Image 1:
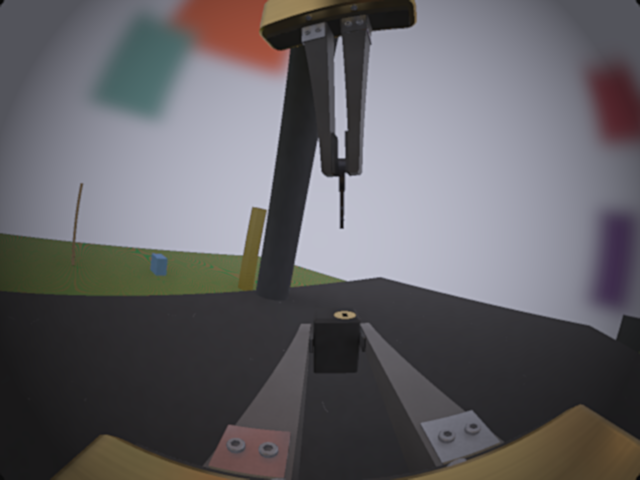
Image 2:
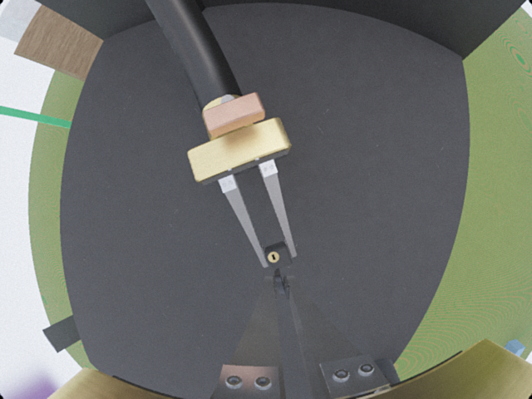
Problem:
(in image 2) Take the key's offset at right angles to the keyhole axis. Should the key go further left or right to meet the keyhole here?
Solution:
left
